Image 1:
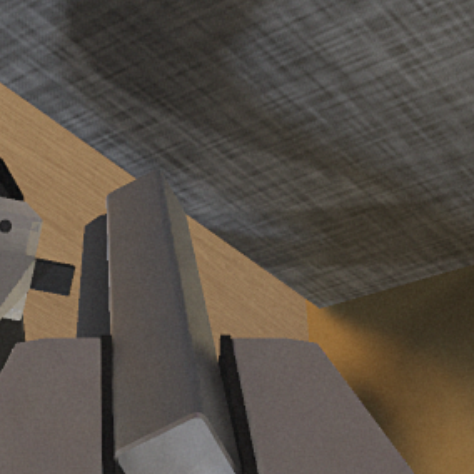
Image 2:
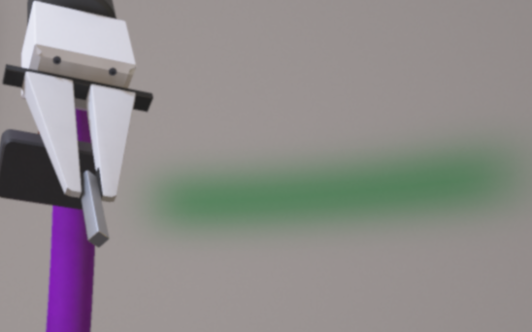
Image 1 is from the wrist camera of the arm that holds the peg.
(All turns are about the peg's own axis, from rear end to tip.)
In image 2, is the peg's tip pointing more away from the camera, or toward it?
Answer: Toward

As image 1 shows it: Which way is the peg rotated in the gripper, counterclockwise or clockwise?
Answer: Counterclockwise

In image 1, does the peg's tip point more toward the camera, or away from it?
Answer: Away

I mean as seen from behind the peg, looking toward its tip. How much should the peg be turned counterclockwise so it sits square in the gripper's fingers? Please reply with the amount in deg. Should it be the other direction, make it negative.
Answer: -29

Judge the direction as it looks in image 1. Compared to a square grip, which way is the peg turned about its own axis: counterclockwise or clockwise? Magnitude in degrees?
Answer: 29° counterclockwise

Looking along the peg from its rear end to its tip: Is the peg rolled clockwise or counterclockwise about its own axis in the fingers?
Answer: Counterclockwise
